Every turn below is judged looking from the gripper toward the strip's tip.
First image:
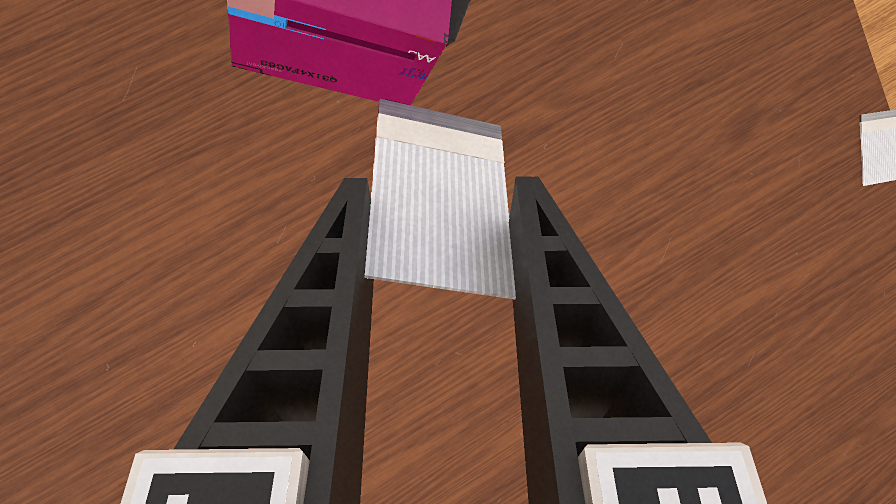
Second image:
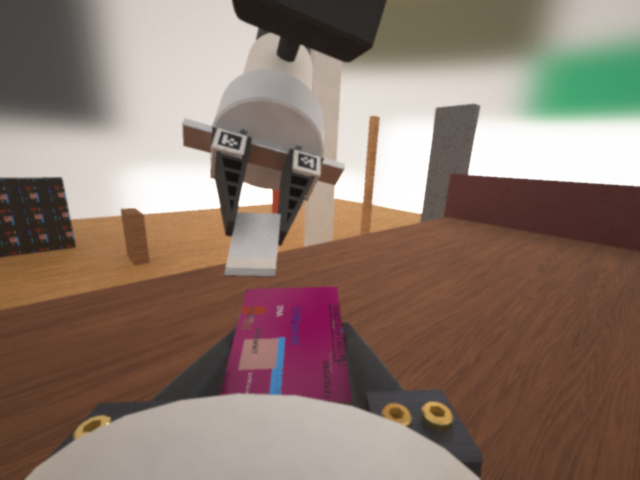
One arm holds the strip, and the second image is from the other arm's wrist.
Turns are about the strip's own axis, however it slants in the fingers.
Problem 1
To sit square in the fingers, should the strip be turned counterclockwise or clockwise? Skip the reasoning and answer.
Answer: Counterclockwise
